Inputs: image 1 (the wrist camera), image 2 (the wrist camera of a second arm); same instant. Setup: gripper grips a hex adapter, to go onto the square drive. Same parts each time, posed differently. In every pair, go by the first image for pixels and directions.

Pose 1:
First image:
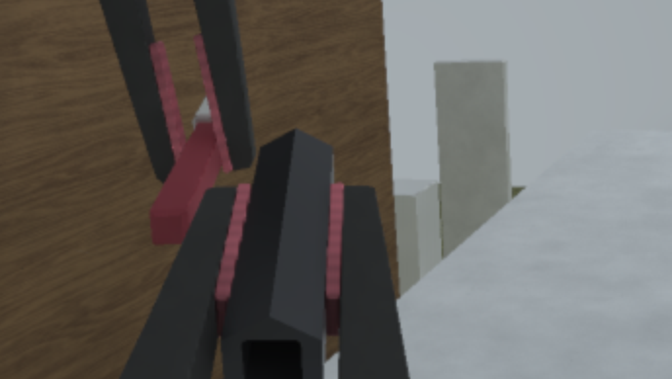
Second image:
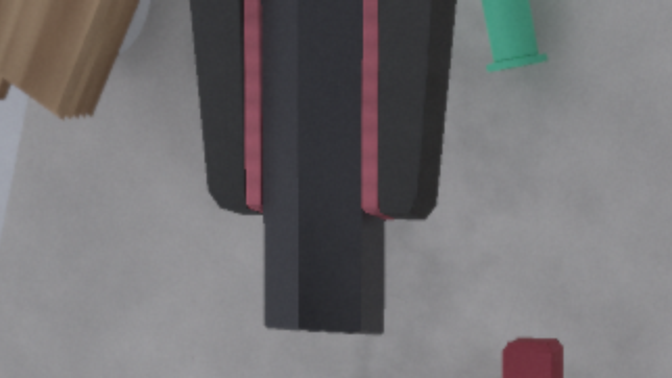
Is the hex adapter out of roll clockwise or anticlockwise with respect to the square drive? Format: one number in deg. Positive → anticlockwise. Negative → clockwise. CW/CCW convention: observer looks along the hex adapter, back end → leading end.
-1

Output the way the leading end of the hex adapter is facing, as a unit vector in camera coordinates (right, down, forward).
[0.02, -0.43, 0.90]

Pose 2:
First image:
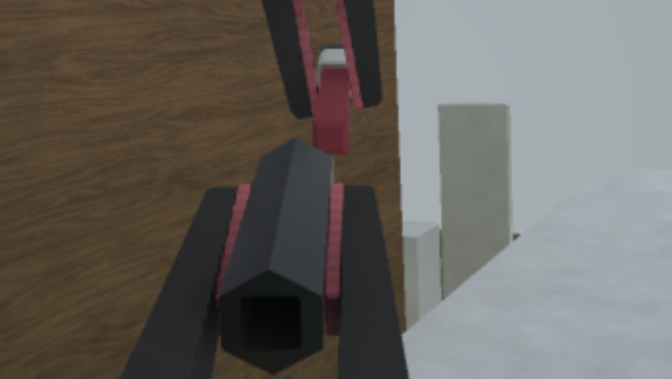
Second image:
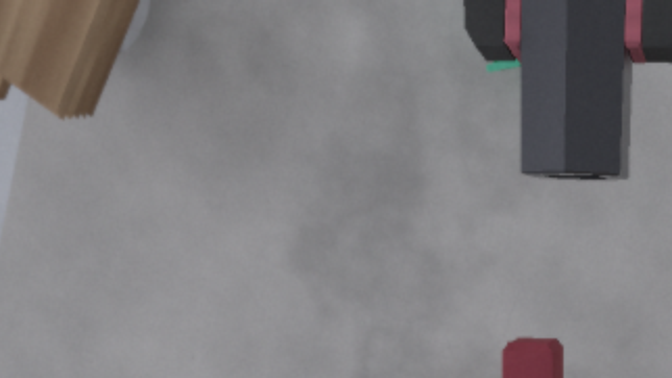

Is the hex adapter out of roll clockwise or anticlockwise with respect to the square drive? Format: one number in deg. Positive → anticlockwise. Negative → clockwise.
0

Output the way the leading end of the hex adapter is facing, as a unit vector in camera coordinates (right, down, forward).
[0.01, -0.29, 0.96]
